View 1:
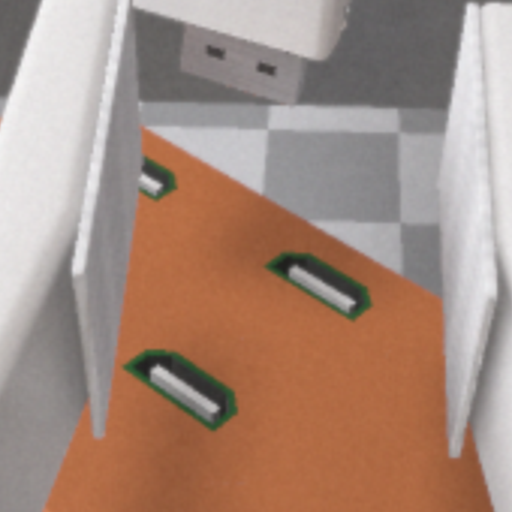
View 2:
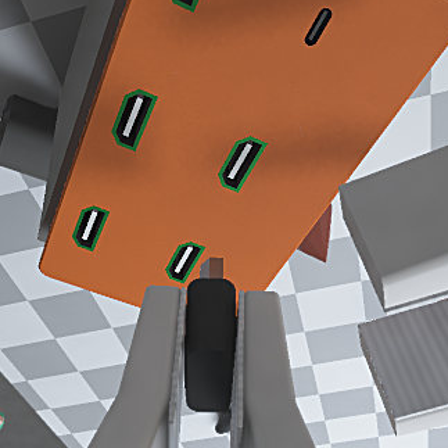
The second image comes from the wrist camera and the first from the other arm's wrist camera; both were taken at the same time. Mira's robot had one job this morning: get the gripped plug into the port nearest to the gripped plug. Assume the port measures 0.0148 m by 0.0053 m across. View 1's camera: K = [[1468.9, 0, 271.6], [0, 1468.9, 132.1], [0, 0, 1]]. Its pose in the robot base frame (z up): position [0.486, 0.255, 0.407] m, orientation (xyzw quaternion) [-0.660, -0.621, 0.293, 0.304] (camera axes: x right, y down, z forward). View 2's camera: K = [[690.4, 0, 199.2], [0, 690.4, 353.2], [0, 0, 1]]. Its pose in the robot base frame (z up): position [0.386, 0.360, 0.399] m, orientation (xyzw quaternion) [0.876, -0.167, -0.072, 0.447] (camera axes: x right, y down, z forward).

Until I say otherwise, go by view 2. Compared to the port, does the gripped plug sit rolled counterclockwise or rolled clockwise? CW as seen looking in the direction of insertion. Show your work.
Across its tip, its midline runs from (199, 283) to (221, 284)
Matched to the port, that would run from (200, 280) to (220, 287)
So it's rolled about 22° counterclockwise
Final answer: Counterclockwise

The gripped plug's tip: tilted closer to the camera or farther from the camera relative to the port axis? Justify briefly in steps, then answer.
If it were straight, the gripped plug would be seen about 46° from end-on
It's seen about 40° from end-on
Its tail end leans 46 - 40 = 6° closer to the camera, so its tip points farther from the camera
Final answer: Farther

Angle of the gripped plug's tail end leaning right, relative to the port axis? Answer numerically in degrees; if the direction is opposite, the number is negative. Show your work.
Tip at (210, 283)
20 mm back along its center line: (209, 352)
If it were straight, that would be at (203, 359)
The difference has a component of 5.8 px right
At about 5.32 px/mm, that's 5.8 / 5.32 = 1.1 mm
Its tail end leans asin(1.1 / 20) = 3° that way, so its tip points left
Final answer: 3

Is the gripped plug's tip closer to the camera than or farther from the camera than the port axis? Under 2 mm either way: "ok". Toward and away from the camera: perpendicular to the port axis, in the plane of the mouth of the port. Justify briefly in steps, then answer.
View 2: tip at (210, 283), port at (239, 163)
View 1: tip at (242, 79), port at (185, 384)
Let g be the gap along the axis, d the offset away from view 2's camera, and s the offset to the right in view 2
s ≈ -4.5 mm
In view 2 it looks 24.2 mm out along the axis: 0.59 g + 0.81 d + 0.02 s = 24.2
In view 1 it looks 5.2 mm across the axis (right is positive): -0.94 d - 0.35 s = 5.2
Solving: g = 46.5 mm, d = -3.9 mm
Final answer: Closer
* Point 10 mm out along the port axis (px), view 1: (187, 328)
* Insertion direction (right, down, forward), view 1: [-0.06, 0.81, 0.58]
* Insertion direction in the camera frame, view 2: [0.08, -0.78, 0.62]
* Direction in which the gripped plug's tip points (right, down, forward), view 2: [0.02, -0.72, 0.70]
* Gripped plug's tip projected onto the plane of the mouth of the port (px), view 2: (222, 149)
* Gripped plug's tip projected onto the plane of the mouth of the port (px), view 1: (224, 370)

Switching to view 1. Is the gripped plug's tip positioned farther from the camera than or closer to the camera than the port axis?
Farther

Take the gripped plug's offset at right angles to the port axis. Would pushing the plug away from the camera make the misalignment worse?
Yes
